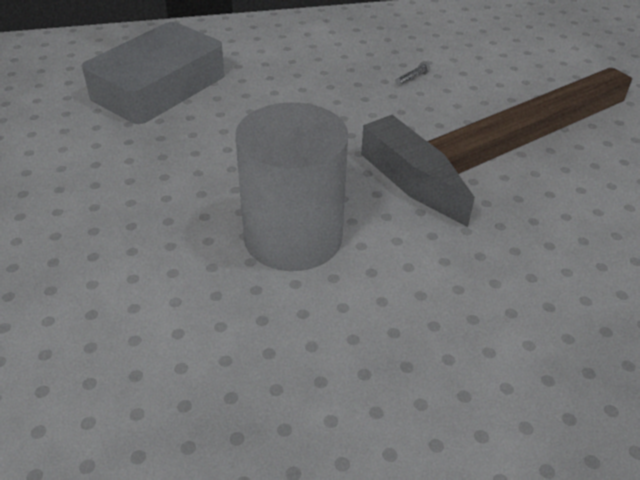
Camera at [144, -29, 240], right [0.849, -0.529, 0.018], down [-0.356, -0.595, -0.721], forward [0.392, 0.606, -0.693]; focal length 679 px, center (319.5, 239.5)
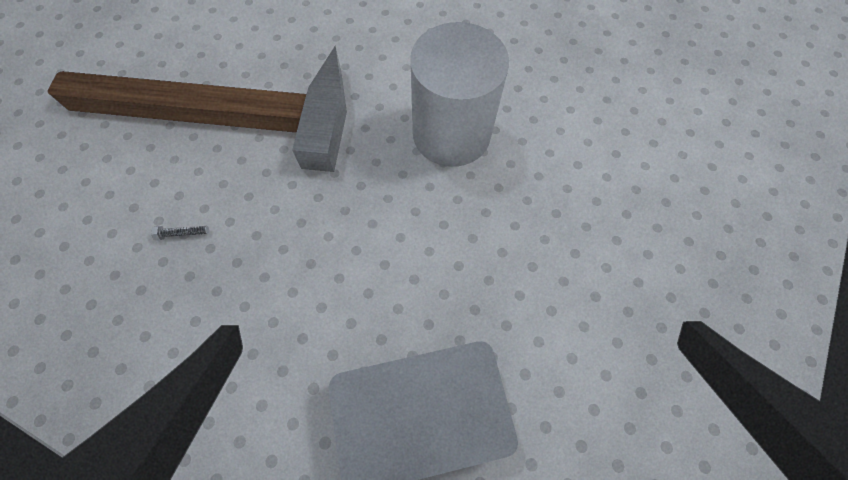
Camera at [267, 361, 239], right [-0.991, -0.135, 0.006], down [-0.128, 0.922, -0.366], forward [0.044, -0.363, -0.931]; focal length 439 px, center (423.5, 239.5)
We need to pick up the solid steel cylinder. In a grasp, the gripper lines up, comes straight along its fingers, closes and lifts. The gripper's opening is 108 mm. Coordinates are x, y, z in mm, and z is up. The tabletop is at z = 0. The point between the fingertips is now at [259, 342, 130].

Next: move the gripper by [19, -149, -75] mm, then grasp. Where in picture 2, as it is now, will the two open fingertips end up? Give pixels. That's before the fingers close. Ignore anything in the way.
[340, 72] and [544, 71]

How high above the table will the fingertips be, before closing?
55 mm

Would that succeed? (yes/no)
yes

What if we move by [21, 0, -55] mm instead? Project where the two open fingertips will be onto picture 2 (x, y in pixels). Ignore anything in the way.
[242, 352] and [538, 350]

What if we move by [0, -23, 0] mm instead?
[266, 247] and [673, 244]

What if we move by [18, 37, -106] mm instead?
[270, 453] and [514, 450]
